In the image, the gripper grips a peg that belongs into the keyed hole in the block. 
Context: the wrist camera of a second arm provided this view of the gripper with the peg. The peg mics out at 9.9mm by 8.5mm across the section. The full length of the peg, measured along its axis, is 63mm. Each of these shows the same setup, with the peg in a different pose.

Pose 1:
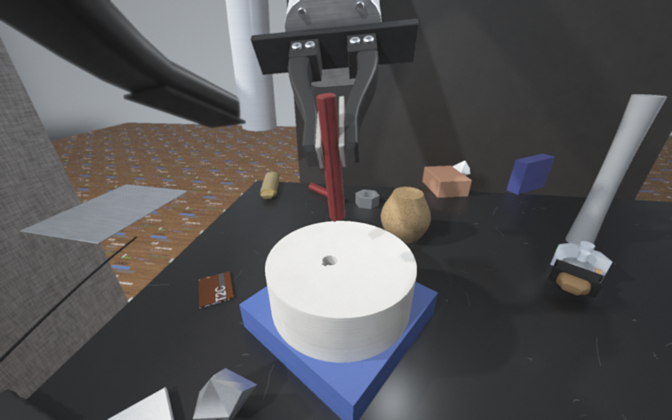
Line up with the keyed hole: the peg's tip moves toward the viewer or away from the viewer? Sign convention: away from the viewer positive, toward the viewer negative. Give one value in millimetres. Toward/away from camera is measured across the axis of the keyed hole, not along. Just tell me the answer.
+0.8

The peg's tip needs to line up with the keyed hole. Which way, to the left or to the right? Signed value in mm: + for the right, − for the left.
-4.5
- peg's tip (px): (337, 217)
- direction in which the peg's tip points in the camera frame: [0.08, 0.84, 0.53]

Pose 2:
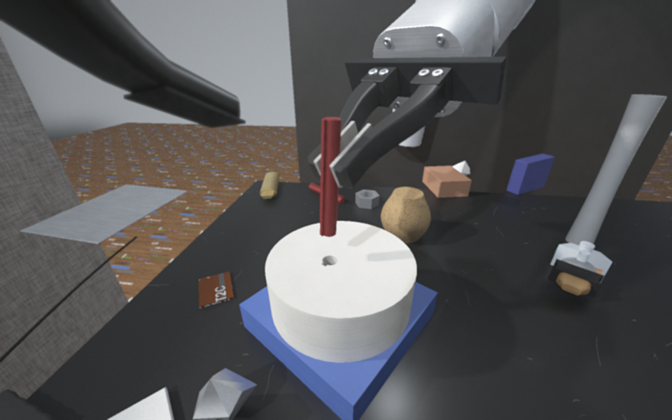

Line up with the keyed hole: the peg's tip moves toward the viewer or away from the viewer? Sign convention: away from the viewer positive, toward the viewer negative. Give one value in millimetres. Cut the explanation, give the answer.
+0.2

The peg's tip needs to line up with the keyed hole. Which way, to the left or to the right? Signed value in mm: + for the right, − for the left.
+0.5
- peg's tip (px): (328, 233)
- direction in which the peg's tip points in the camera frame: [-0.04, 0.91, 0.42]

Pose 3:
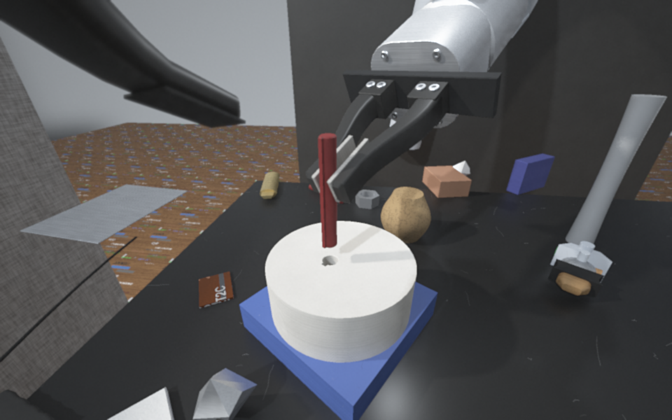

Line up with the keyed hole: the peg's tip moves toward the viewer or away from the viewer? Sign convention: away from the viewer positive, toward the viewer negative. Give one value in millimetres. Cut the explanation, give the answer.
0.0

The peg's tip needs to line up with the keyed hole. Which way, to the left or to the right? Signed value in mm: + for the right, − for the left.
0.0
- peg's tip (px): (330, 244)
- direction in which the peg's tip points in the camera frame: [0.01, 0.88, 0.47]

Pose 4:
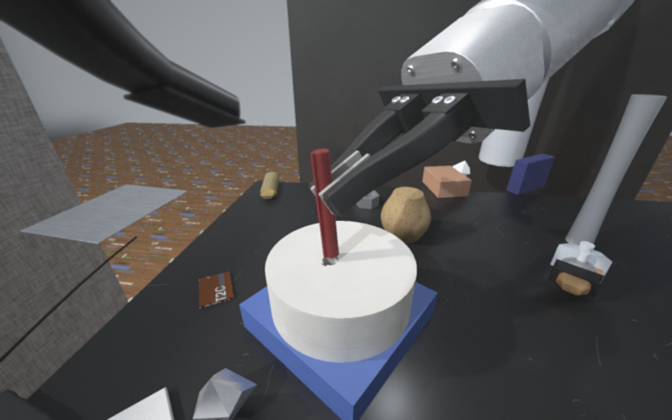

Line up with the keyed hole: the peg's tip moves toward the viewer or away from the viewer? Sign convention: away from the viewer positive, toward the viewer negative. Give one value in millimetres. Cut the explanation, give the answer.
-1.6

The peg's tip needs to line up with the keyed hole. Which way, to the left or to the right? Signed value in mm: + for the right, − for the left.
-1.2
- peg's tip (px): (332, 254)
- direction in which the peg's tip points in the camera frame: [0.09, 0.91, 0.41]

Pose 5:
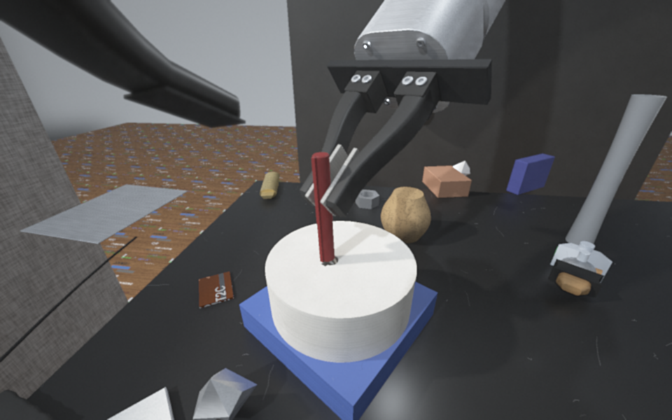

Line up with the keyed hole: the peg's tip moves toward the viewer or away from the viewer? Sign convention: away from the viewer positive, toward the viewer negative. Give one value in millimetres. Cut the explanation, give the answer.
+0.7

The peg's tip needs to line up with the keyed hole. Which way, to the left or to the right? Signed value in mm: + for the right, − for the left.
+1.5
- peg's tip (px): (327, 258)
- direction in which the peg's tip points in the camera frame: [0.04, 0.89, 0.45]

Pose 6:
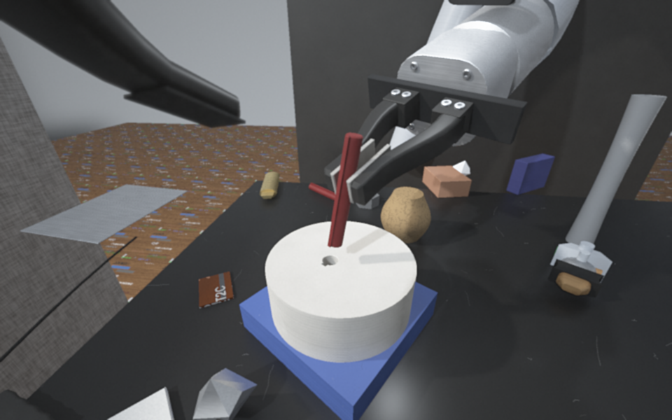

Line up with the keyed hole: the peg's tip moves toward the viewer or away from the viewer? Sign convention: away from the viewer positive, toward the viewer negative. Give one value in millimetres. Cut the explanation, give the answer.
+1.3

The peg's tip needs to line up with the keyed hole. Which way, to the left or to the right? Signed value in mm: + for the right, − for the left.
-3.0
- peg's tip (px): (335, 244)
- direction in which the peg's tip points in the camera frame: [-0.15, 0.88, 0.46]

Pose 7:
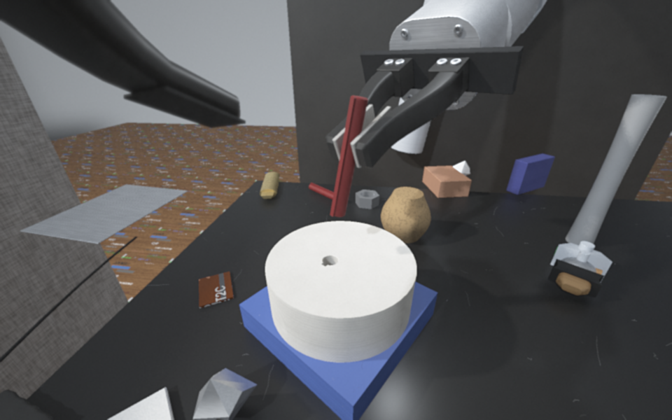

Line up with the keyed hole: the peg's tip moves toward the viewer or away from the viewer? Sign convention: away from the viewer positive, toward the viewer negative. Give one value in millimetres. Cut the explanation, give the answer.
-5.7

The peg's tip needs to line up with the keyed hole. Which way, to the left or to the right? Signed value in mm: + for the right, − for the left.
-4.7
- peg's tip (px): (337, 214)
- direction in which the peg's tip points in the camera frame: [-0.16, 0.88, 0.44]

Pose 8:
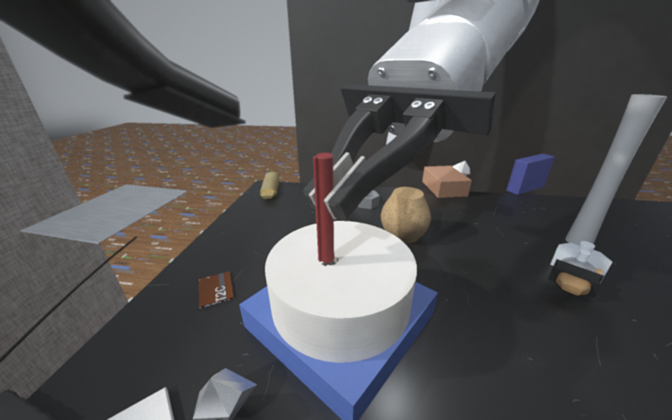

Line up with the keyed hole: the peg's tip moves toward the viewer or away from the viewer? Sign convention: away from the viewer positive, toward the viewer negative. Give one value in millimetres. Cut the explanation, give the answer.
+1.8

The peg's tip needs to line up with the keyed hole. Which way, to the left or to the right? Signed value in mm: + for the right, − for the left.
+1.8
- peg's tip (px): (327, 259)
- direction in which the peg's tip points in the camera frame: [0.01, 0.88, 0.47]
